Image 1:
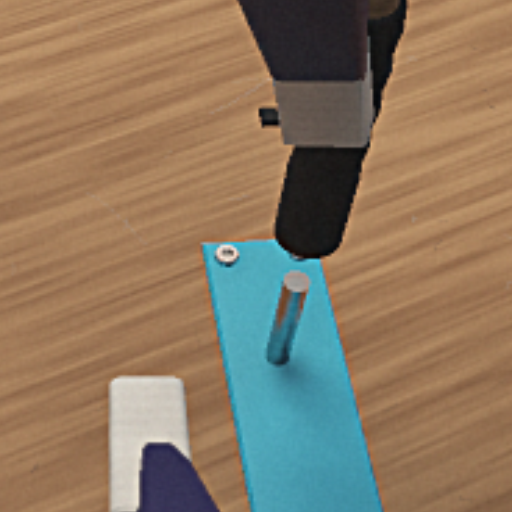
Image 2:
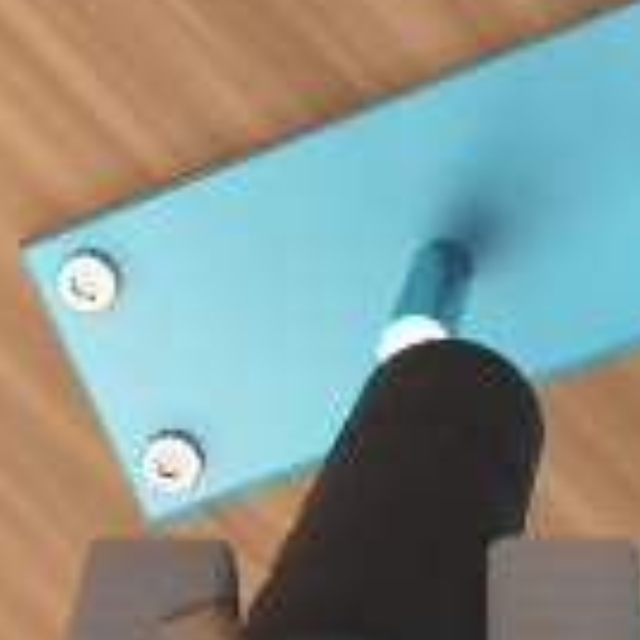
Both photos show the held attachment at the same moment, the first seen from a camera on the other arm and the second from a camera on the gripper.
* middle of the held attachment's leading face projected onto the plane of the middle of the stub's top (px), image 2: [467, 356]
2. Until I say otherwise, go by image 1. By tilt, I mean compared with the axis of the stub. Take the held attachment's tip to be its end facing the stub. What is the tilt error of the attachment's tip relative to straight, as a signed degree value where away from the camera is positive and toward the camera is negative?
-2°
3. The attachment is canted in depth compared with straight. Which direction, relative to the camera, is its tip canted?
Toward the camera
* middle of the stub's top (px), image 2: [416, 351]
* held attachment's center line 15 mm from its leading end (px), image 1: [320, 182]
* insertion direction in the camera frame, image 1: [-0.03, 0.53, 0.85]
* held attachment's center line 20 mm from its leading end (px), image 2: [416, 516]
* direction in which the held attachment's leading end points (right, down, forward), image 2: [0.08, -0.36, 0.93]
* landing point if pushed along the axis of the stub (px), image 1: [291, 295]
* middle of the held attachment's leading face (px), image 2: [448, 429]
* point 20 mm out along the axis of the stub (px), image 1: [312, 222]
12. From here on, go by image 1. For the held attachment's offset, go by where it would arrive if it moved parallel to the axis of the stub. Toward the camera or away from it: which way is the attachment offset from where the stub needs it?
Toward
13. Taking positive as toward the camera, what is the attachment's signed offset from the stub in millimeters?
+4 mm
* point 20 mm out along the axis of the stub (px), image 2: [394, 420]
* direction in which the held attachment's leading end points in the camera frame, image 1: [-0.03, 0.56, 0.83]
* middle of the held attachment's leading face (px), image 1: [307, 233]
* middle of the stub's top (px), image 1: [296, 281]
